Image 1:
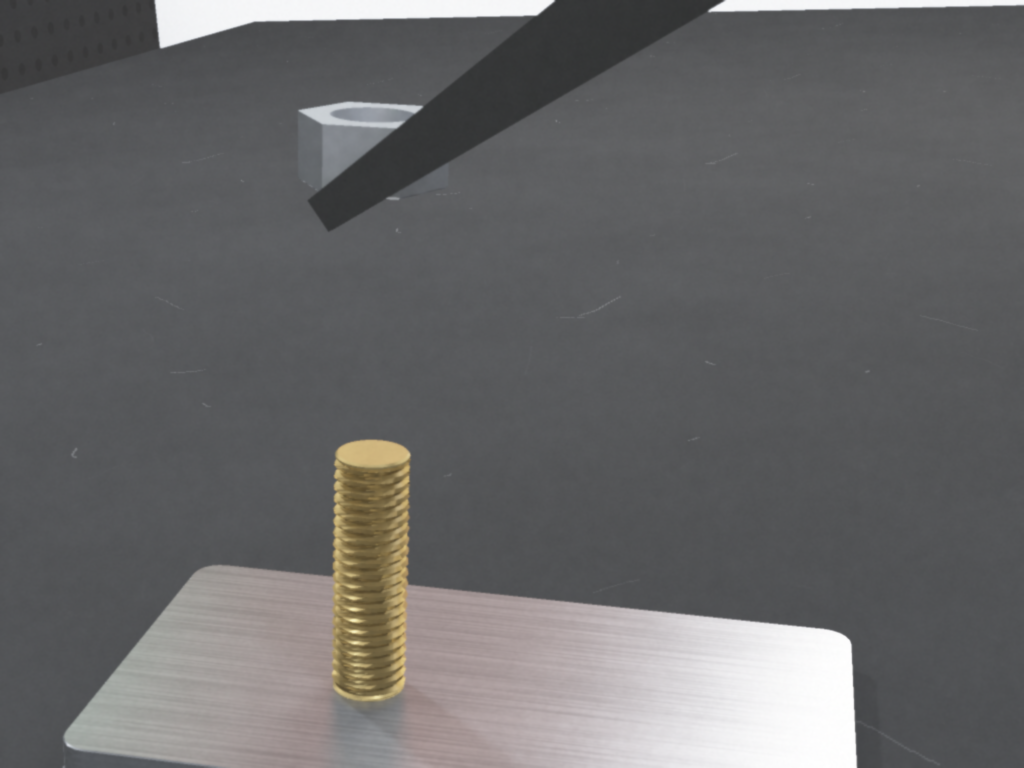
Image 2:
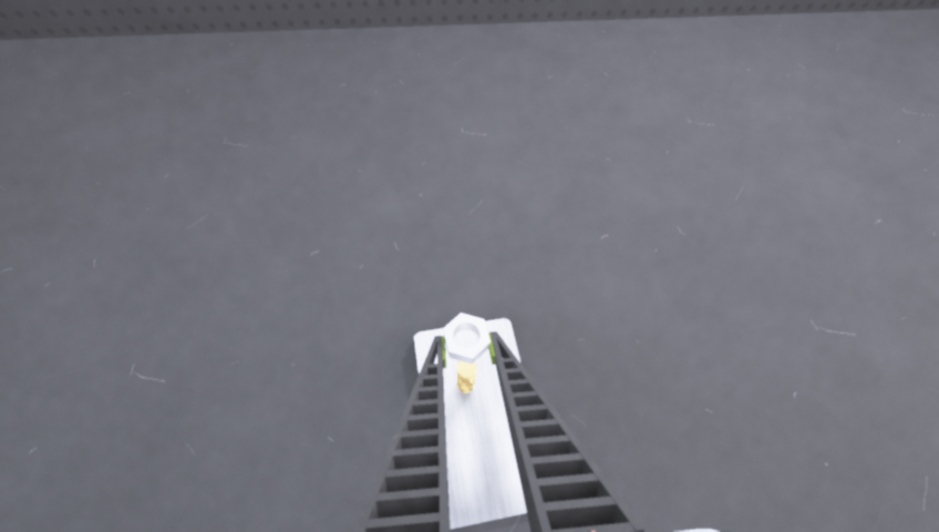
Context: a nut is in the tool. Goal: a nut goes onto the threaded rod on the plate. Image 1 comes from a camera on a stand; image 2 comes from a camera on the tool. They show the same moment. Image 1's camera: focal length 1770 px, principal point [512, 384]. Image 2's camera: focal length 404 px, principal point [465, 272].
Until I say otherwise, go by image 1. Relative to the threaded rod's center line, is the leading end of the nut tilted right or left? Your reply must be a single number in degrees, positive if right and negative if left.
0.1
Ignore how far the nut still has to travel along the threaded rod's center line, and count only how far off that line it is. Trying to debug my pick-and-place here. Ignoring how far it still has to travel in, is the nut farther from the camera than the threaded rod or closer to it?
Closer
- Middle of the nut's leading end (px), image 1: [372, 184]
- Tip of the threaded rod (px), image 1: [372, 452]
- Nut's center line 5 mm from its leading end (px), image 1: [373, 143]
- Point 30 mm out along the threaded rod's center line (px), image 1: [376, 224]
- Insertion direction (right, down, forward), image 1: [-0.04, 0.95, 0.31]
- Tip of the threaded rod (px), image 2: [467, 367]
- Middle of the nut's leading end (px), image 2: [466, 342]
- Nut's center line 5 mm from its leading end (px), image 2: [466, 338]
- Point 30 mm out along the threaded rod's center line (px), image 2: [468, 347]
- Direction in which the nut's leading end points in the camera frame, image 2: [-0.02, 0.48, 0.88]
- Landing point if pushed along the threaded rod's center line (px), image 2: [464, 366]
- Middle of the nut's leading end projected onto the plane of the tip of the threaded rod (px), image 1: [368, 454]
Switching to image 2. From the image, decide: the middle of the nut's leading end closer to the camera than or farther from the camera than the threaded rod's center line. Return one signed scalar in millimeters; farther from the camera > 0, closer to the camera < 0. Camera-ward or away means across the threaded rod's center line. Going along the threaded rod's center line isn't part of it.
0
